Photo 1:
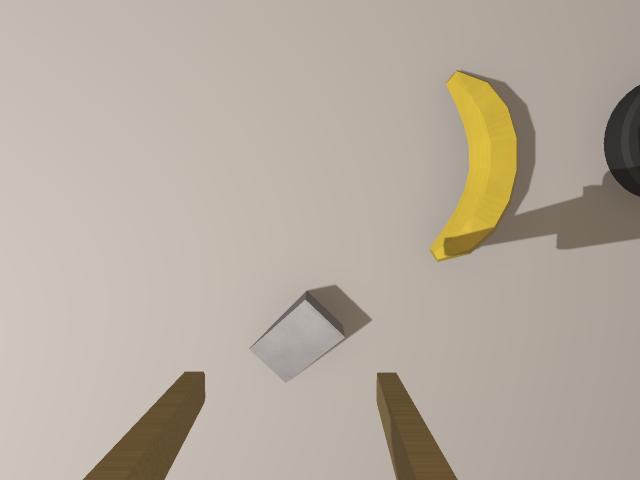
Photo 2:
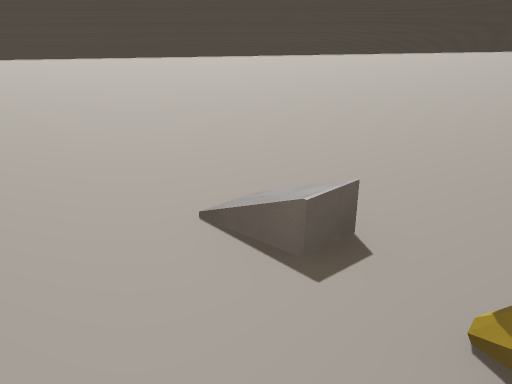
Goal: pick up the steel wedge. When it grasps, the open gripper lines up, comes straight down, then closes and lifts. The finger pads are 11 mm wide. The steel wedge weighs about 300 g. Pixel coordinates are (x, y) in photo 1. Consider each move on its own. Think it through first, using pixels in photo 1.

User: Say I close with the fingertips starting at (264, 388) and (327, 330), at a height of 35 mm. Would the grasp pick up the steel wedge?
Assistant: Way in: clear.
Between the pads: nothing. They close 8 mm short of it.
Answer: No.

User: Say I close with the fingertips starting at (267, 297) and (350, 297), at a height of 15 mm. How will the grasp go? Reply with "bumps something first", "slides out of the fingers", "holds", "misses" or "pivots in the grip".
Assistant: Way in: clear.
The fingers overlap it by 12 mm from their tips.
They meet a corner or a slope.
That's too steep for friction to hold.
Answer: slides out of the fingers
